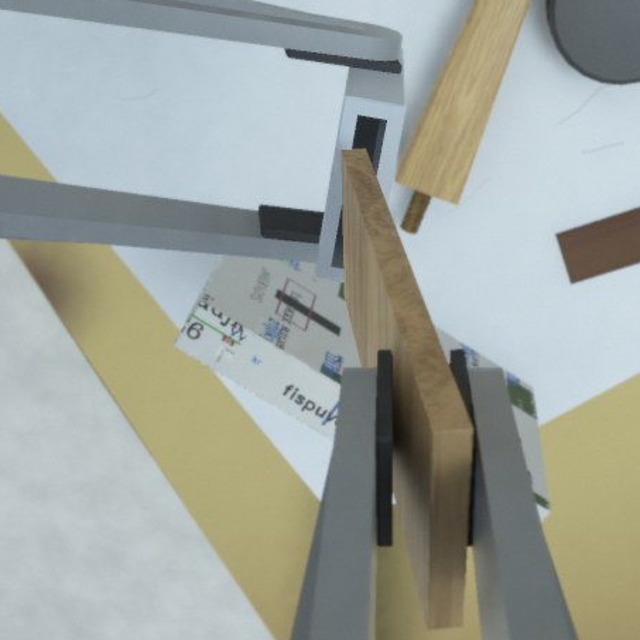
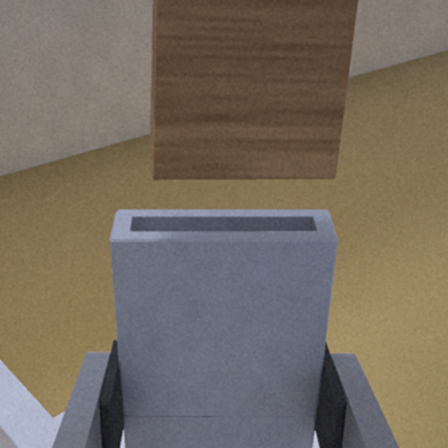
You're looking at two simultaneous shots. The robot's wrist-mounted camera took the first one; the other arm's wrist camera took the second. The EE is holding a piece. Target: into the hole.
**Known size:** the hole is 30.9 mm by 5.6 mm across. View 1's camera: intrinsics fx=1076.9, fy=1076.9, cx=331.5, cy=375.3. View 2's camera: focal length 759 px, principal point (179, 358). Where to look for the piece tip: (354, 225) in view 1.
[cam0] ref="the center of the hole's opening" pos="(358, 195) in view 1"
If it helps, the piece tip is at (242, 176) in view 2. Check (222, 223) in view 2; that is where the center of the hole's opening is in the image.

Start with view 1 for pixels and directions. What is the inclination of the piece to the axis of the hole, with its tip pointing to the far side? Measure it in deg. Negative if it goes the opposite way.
-3
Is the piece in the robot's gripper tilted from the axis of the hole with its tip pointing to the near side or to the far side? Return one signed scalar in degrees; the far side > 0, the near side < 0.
-3
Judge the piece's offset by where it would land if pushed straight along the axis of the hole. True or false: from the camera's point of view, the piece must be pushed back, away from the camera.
False
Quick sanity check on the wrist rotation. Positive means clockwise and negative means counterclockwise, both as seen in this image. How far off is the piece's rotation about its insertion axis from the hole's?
-11°
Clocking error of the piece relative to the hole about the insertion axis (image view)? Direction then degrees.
CCW 11 deg
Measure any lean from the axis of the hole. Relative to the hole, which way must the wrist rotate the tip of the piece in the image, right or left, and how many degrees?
Right, 9 degrees
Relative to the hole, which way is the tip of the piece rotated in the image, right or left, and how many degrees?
Left, 9 degrees
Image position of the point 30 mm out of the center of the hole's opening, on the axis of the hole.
(353, 251)
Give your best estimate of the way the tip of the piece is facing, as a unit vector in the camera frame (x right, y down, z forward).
[-0.10, -0.52, 0.85]
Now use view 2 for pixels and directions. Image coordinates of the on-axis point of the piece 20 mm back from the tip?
(252, 42)
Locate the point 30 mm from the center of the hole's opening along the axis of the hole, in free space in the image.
(227, 33)
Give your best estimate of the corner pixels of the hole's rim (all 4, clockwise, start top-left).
(132, 216), (313, 216), (317, 231), (129, 231)
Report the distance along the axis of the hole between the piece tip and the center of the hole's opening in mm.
8.3 mm
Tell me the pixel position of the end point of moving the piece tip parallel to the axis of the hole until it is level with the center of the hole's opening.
(241, 223)
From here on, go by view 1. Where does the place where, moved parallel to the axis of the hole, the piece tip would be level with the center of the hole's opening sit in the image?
(355, 210)
